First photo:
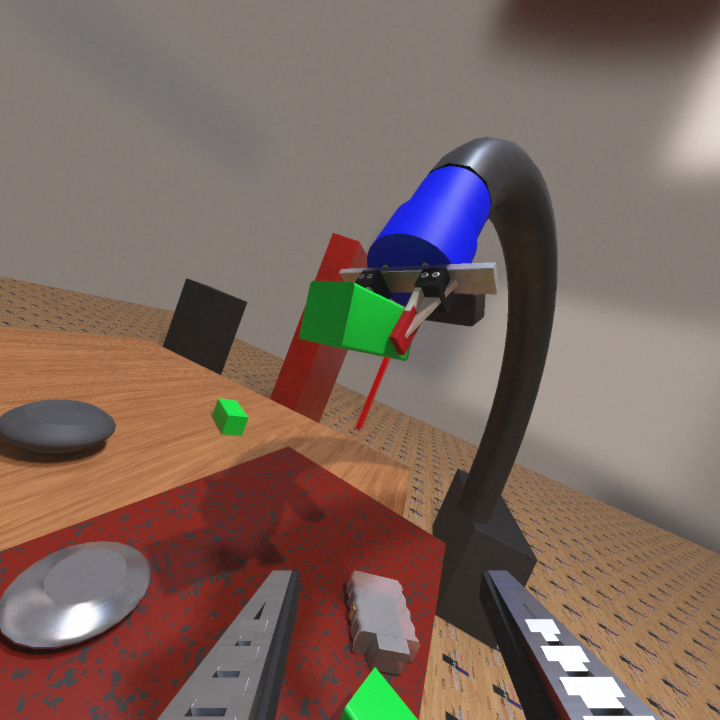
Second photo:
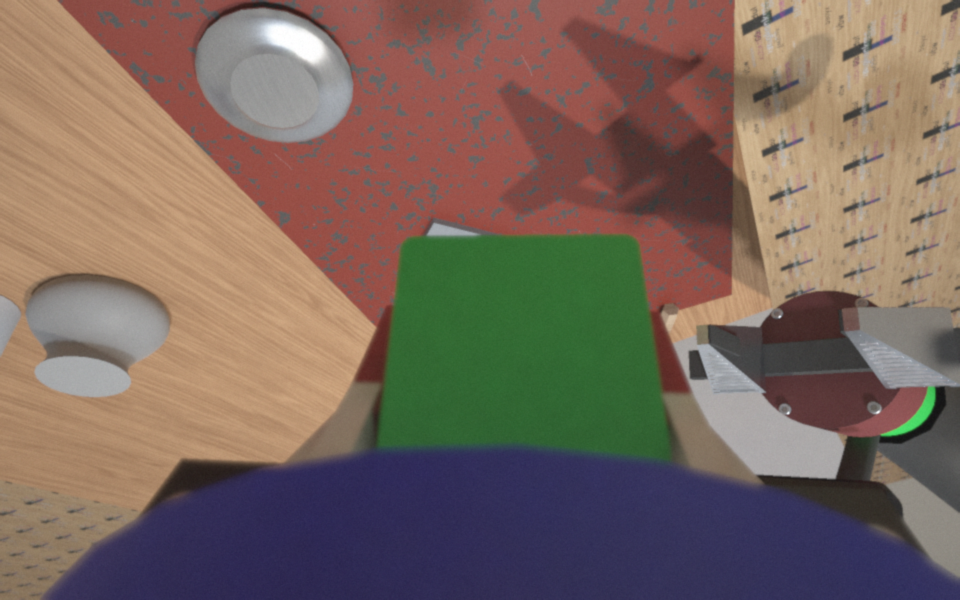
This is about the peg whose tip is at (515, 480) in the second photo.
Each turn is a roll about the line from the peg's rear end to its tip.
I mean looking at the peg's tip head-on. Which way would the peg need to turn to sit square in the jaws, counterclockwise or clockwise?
Counterclockwise
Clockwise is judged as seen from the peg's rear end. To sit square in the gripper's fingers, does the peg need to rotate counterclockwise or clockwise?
Clockwise
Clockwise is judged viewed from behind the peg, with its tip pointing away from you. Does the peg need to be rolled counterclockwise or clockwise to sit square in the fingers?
Clockwise
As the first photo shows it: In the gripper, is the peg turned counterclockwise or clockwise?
Clockwise
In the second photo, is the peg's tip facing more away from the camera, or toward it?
Away
